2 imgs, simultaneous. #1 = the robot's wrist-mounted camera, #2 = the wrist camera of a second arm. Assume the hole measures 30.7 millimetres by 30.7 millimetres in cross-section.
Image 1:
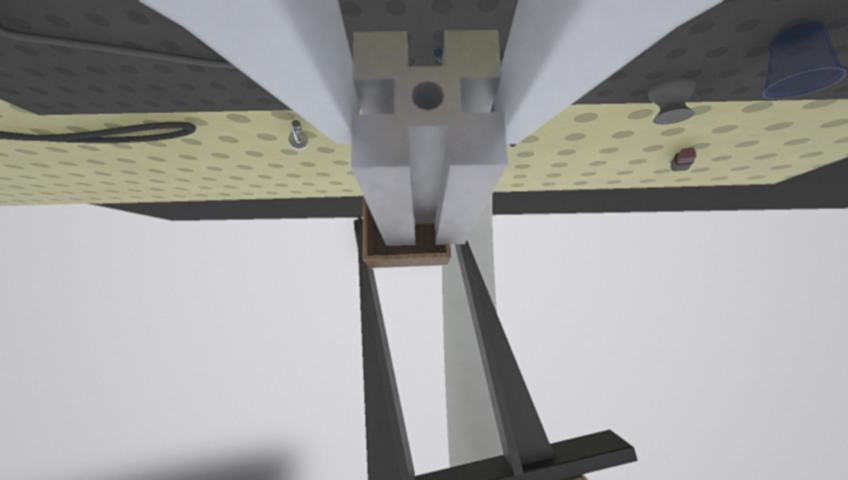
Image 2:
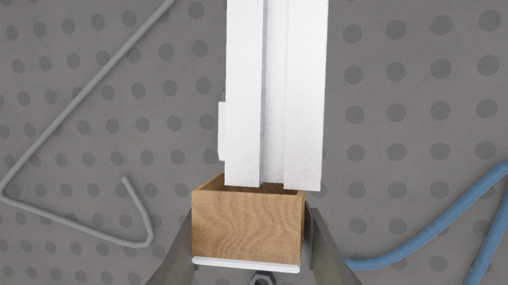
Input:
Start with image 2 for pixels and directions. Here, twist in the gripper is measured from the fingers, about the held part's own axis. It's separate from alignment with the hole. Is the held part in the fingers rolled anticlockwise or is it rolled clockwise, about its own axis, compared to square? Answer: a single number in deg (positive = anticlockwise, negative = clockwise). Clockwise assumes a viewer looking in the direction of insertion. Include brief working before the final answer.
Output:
Across its tip, its midline runs from (235, 176) to (320, 181)
Square in the fingers, that would run from (236, 176) to (320, 181)
So it's rolled about 1° anticlockwise
Answer: 1
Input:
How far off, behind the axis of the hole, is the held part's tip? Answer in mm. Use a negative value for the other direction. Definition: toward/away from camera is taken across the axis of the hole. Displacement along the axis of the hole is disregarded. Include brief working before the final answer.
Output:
Image 2: tip at (277, 179), hole at (254, 182)
Image 1: tip at (424, 207), hole at (405, 216)
Let g be the gap along the axis, d the offset away from image 2's camera, and s the offset to the right in image 2
s ≈ 7.8 mm
In image 2 it looks 1.3 mm out along the axis: 0.98 g + 0.2 d - 0.01 s = 1.3
In image 1 it looks 2.1 mm out along the axis: 0.28 g + 0.96 d + 0.01 s = 2.1
Solving: g = 1.0 mm, d = 1.8 mm
Answer: 1.8
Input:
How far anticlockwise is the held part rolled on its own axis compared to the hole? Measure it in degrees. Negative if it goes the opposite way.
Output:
-1
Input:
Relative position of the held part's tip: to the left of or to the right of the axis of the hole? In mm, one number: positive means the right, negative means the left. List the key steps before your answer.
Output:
Tip at (277, 179), hole at (254, 182)
Gap along the axis ≈ 1.0 mm
Pushed straight in, it lands at (277, 181)
Its miss has a component of 22.4 px to the right
Scale that way ≈ 2.87 px/mm
Offset = 22.4 / 2.87 = 7.8 mm
Answer: 7.8
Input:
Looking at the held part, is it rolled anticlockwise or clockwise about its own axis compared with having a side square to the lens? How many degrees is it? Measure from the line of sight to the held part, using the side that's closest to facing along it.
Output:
Clockwise, 7°
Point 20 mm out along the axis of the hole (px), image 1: (403, 199)
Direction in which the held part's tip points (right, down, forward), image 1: [-0.01, 0.21, 0.98]
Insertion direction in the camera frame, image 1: [0.00, 0.21, 0.98]
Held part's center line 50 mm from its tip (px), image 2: (281, 33)
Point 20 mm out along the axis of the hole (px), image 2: (255, 125)
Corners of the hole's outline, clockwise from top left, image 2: (198, 189), (223, 172), (301, 176), (296, 195)
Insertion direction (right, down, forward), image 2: [-0.01, 1.00, 0.10]
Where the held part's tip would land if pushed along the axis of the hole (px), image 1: (424, 208)
